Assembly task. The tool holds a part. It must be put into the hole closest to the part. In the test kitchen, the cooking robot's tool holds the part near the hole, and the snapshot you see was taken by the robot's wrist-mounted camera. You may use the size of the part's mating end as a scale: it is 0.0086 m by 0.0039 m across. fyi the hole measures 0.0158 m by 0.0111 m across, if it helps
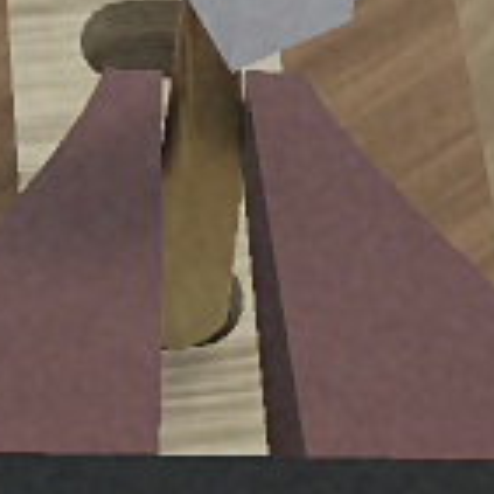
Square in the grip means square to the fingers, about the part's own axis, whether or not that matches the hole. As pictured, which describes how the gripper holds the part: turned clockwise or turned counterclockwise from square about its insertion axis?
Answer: It's held turned counterclockwise from square.
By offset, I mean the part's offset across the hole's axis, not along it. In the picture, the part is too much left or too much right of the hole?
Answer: Too much right
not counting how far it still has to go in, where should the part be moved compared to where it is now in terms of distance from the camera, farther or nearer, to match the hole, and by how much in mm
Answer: farther, 4 mm
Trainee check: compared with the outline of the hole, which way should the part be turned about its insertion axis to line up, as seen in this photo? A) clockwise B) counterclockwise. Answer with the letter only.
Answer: A
